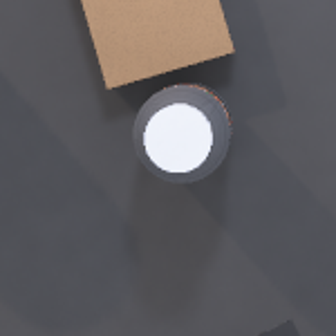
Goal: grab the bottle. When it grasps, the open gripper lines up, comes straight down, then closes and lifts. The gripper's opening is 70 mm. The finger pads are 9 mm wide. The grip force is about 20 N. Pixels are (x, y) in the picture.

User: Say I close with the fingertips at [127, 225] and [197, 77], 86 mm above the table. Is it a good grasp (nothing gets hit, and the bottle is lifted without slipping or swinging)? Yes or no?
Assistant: Yes
